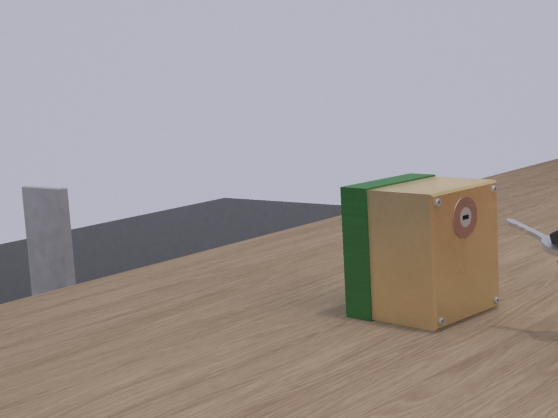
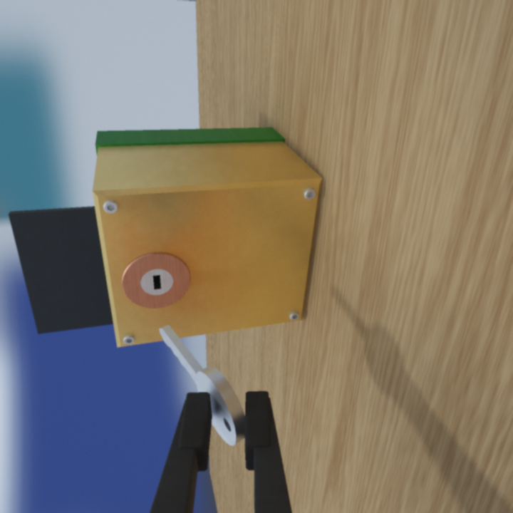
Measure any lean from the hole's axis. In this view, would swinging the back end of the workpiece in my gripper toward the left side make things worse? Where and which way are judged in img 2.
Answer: No

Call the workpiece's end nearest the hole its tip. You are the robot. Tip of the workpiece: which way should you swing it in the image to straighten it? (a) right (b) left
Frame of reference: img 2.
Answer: a

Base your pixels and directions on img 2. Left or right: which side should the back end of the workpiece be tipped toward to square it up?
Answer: Left
